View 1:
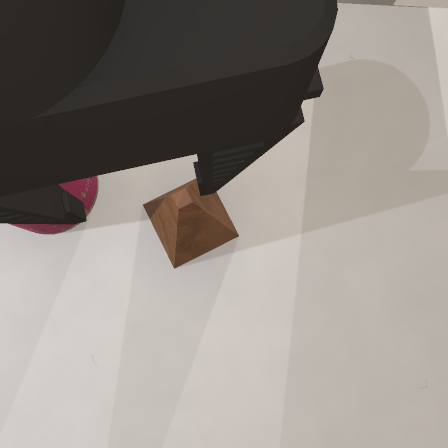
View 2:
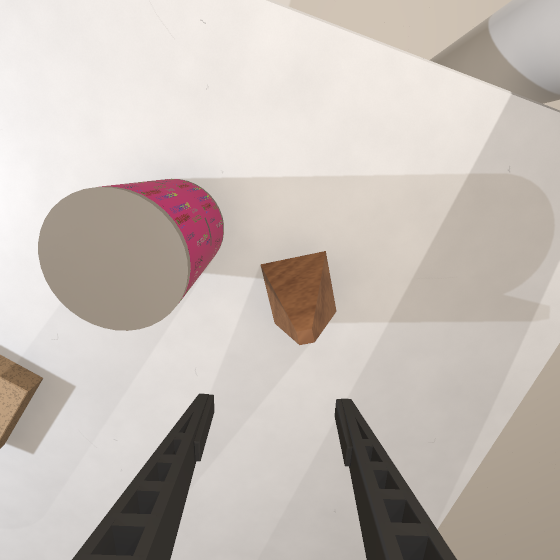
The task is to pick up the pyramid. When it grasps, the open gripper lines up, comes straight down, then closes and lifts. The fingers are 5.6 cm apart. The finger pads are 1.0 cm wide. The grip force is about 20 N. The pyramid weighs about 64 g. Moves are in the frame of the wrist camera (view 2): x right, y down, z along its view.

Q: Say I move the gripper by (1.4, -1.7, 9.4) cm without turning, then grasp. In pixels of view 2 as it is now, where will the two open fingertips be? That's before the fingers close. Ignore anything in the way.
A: (258, 334) and (333, 336)

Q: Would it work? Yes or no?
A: No

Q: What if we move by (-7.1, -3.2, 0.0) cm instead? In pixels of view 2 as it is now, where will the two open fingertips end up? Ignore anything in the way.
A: (61, 333) and (182, 337)

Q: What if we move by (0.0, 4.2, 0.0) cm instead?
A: (214, 492) and (335, 496)

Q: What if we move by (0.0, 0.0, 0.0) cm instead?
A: (214, 403) and (335, 407)

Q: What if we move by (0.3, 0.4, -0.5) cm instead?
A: (219, 416) and (344, 420)
